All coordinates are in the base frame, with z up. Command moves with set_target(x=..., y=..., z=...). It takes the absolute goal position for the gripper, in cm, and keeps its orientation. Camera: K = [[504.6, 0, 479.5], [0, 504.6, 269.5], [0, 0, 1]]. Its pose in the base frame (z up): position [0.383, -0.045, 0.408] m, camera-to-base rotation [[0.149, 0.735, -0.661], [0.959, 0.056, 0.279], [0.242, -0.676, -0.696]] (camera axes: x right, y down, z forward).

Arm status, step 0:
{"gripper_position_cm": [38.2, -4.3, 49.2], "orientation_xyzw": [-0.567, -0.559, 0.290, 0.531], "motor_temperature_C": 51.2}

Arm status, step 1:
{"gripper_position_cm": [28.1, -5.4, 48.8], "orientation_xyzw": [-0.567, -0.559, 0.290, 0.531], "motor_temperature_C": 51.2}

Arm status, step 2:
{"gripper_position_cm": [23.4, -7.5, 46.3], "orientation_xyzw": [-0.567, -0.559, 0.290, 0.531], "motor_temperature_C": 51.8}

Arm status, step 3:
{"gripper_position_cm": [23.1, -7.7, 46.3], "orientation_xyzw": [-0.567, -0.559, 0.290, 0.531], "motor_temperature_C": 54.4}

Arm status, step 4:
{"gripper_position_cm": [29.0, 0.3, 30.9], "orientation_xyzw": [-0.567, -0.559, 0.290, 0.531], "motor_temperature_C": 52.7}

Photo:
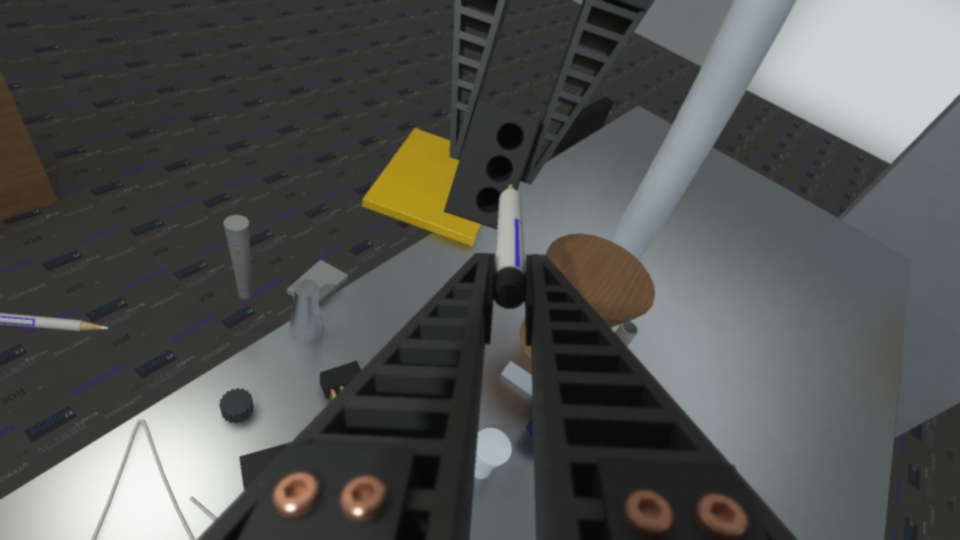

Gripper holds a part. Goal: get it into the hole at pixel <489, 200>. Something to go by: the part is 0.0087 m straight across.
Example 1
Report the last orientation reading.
[-0.567, -0.559, 0.290, 0.531]

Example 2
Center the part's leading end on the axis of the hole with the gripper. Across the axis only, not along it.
set_target(x=29.2, y=-0.5, z=30.1)

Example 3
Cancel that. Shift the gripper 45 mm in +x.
set_target(x=33.5, y=0.3, z=30.9)

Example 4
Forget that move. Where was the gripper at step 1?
[28.1, -5.4, 48.8]
